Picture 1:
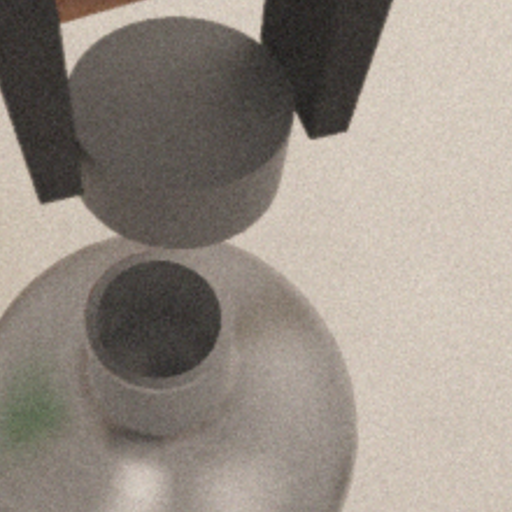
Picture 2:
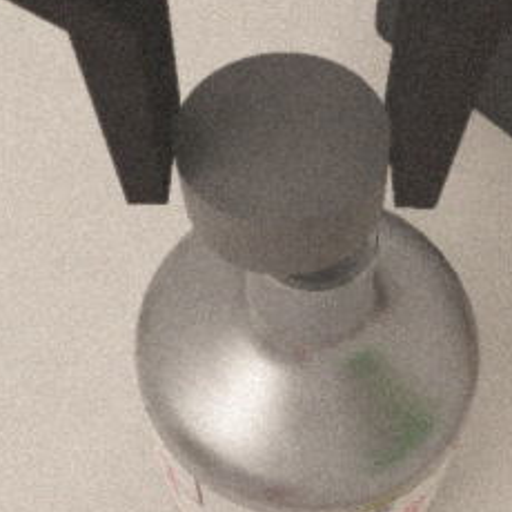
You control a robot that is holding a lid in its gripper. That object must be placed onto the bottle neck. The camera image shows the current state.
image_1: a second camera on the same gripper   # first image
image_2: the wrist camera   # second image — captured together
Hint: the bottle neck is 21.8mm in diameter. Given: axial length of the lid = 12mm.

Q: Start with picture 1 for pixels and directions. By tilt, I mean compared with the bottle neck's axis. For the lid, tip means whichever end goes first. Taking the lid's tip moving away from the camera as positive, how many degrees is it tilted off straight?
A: -2°

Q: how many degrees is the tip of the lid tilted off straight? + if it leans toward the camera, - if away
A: +2°

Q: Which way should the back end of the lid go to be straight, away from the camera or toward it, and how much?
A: Toward the camera, 2 degrees.

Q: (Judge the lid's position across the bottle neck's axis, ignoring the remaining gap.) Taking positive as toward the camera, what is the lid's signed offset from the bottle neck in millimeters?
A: -9.7 mm

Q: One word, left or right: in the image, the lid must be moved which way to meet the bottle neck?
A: left

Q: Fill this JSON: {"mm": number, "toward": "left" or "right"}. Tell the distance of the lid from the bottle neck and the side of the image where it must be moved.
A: {"mm": 2.4, "toward": "left"}

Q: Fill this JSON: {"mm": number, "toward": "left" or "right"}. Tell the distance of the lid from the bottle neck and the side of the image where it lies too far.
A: {"mm": 2.4, "toward": "right"}
